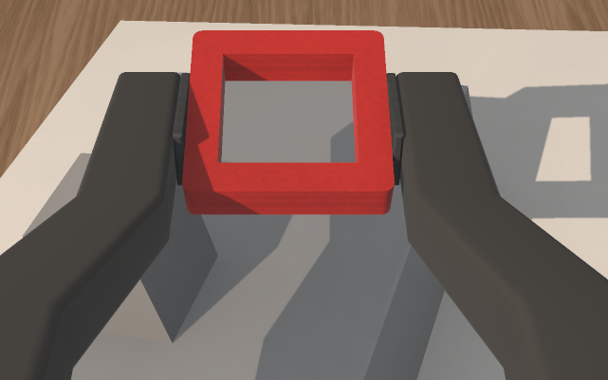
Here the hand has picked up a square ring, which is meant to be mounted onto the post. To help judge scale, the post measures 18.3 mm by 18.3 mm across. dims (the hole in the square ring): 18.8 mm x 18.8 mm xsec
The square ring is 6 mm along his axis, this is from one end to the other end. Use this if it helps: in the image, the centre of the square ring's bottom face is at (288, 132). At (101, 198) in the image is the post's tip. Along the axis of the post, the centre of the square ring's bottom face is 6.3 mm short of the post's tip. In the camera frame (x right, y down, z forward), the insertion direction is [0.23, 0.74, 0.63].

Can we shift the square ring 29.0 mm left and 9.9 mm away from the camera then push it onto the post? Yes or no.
No. Tilt the square ring's top 8° left and 18° away from the camera, pivoting on its bottom. Roll it 19° clockwise, as seen from its top. Then make that move, and guide it straight on.
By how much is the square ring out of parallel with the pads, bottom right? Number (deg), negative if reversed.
0
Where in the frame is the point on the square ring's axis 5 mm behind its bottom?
(288, 111)
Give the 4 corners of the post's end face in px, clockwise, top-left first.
(80, 152), (178, 161), (125, 249), (22, 236)
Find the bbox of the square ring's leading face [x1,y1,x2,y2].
[185, 57, 391, 215]
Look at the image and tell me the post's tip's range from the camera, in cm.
15.6 cm
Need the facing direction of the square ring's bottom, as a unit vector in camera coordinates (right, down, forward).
[0.00, 0.58, 0.81]
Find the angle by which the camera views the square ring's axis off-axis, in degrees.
36
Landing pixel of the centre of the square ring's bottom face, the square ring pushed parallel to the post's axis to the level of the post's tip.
(298, 164)
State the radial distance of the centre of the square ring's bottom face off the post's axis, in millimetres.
30.7
